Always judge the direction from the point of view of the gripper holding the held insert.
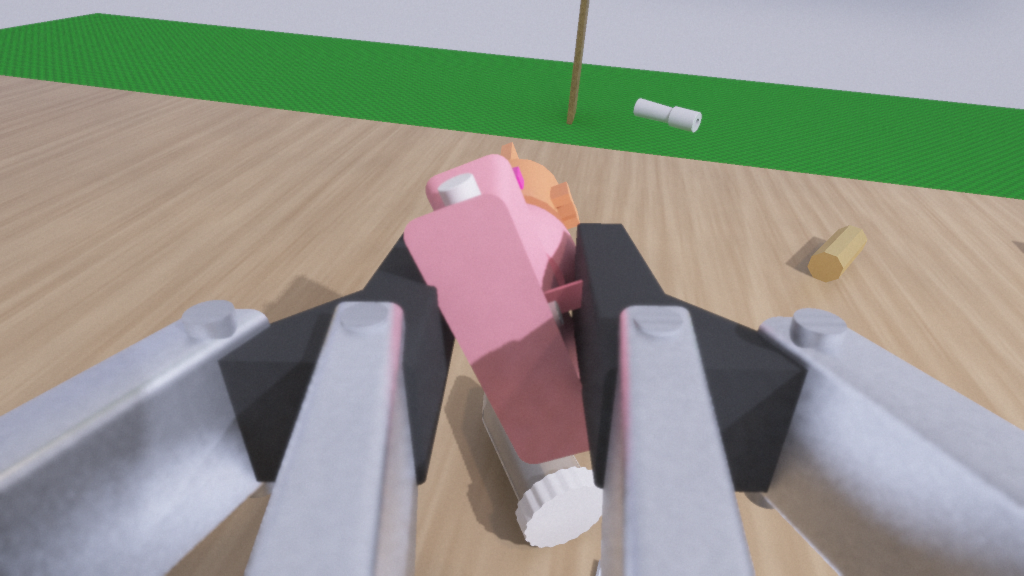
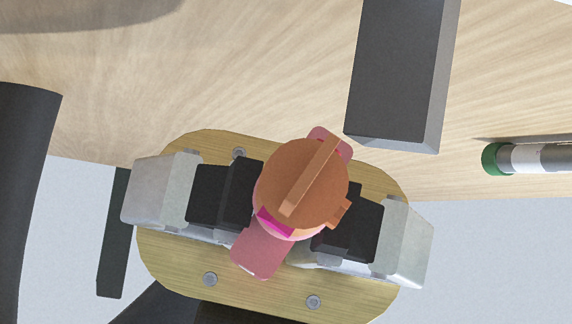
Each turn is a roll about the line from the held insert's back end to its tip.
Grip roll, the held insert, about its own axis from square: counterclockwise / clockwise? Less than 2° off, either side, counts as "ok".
counterclockwise
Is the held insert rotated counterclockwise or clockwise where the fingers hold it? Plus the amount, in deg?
22° counterclockwise
